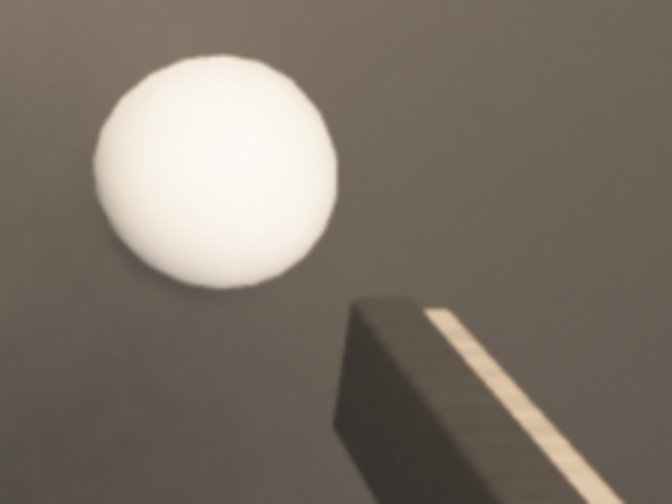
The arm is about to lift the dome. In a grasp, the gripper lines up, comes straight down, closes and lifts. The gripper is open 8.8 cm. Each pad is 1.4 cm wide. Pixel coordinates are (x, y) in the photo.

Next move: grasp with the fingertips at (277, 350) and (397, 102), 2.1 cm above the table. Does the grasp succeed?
No
